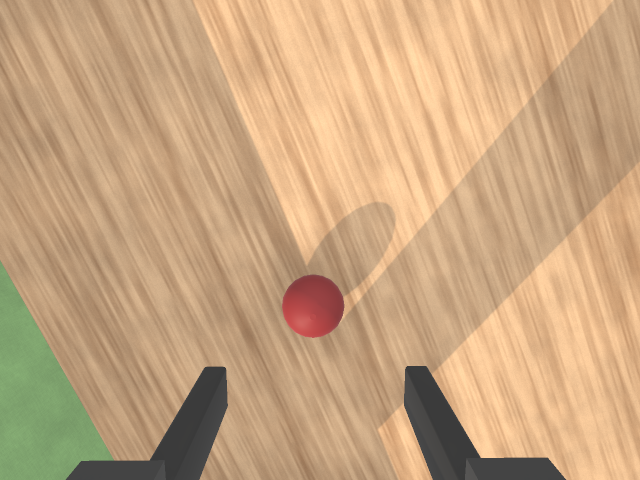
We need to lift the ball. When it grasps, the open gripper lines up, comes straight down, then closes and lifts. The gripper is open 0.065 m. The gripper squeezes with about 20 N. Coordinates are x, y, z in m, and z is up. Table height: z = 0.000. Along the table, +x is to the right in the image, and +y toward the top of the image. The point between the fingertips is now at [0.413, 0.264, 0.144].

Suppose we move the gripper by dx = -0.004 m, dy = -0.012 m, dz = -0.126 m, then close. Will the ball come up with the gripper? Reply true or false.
true

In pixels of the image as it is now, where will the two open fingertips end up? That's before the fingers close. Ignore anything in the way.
[263, 305] and [355, 304]

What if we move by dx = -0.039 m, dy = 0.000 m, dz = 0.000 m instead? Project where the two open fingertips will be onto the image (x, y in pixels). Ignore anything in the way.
[119, 388] and [297, 387]

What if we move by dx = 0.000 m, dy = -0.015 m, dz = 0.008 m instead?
[223, 441] and [408, 439]
